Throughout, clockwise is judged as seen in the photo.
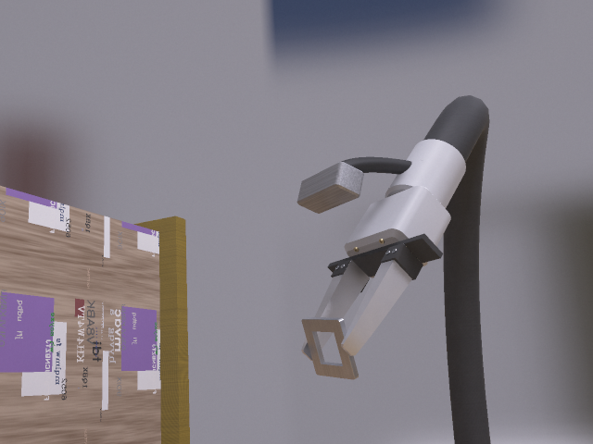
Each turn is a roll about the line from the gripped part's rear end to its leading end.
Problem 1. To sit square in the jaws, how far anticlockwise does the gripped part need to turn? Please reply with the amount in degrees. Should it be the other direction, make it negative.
+7.8
